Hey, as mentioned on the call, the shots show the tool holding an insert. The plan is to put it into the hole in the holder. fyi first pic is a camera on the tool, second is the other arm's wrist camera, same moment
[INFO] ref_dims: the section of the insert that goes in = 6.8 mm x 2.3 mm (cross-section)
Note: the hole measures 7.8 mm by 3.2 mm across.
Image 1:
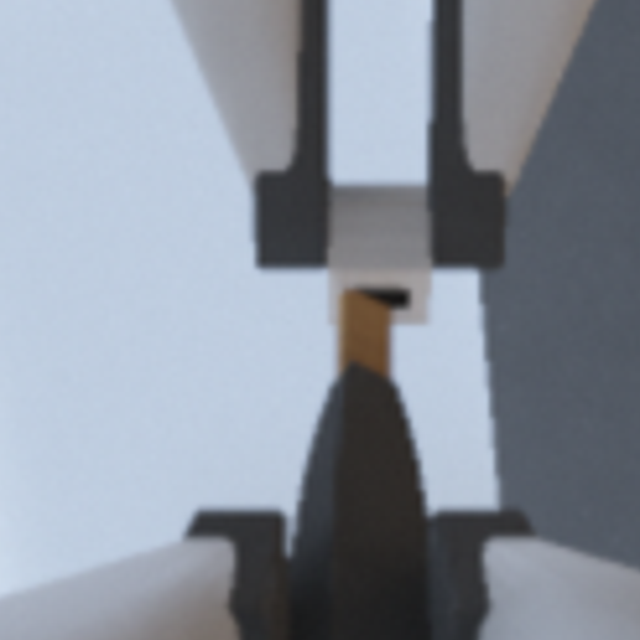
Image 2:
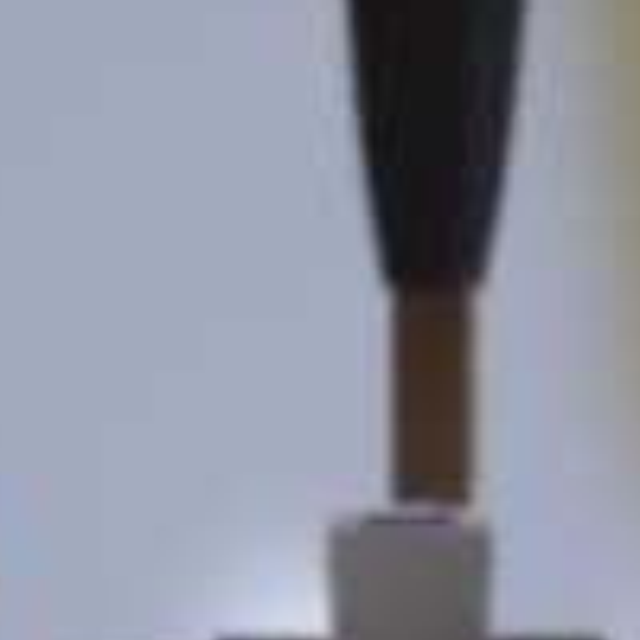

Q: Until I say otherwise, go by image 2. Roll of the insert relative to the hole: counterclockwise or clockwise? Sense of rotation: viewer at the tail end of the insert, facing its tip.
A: clockwise
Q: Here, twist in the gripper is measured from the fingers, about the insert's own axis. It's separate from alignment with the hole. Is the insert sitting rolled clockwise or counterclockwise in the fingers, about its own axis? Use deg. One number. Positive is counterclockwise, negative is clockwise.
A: -31
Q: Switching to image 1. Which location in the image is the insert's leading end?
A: (365, 303)
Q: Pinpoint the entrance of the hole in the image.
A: (379, 298)
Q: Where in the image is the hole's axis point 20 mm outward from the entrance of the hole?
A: (380, 389)
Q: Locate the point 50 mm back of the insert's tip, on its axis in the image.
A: (360, 585)
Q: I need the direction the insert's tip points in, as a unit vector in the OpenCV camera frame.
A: [0.02, -0.62, 0.79]
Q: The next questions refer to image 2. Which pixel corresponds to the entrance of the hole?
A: (409, 519)
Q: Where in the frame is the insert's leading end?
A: (432, 505)
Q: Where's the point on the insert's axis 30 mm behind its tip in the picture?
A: (435, 113)
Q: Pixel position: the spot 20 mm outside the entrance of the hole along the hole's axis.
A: (409, 261)
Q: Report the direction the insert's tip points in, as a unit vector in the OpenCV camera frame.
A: [-0.01, 0.99, 0.14]
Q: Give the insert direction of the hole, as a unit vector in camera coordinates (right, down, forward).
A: [0.00, 0.98, 0.19]
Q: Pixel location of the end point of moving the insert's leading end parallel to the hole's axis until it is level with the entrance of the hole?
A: (431, 519)
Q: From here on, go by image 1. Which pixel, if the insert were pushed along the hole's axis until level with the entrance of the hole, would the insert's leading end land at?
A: (365, 299)
